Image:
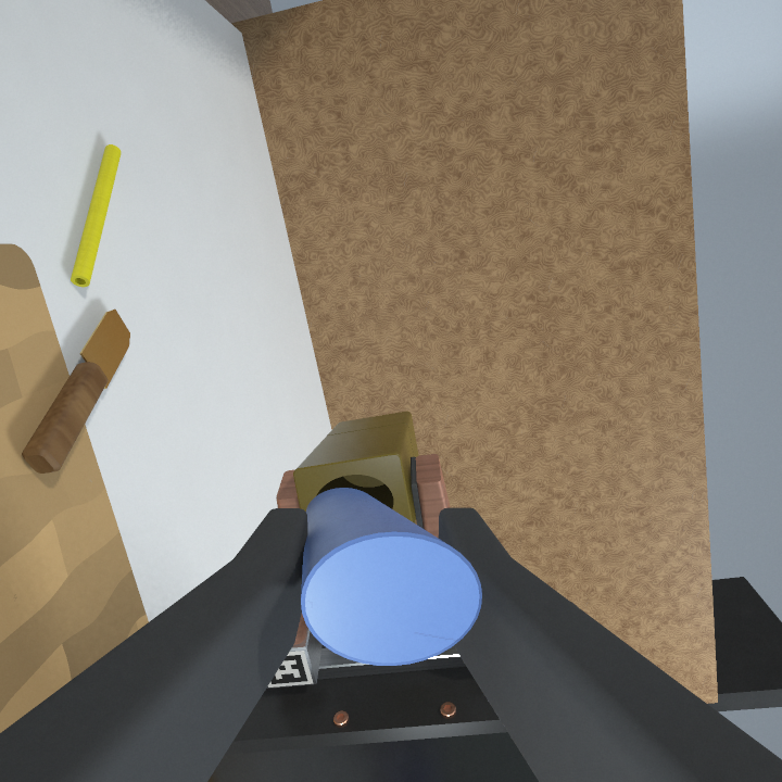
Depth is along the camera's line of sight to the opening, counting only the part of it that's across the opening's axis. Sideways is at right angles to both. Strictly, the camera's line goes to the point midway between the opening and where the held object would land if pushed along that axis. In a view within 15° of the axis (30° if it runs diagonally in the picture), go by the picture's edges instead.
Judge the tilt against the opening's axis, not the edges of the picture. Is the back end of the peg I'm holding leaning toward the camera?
Yes.
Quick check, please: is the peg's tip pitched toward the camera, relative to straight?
No
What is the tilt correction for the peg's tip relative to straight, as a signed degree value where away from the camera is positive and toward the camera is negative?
-16.9°
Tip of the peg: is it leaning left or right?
Left.
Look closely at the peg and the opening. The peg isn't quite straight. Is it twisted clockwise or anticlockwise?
clockwise
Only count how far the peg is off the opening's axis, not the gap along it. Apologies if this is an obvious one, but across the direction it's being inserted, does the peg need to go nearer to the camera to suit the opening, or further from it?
nearer
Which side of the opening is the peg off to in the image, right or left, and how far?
Left, 1 mm
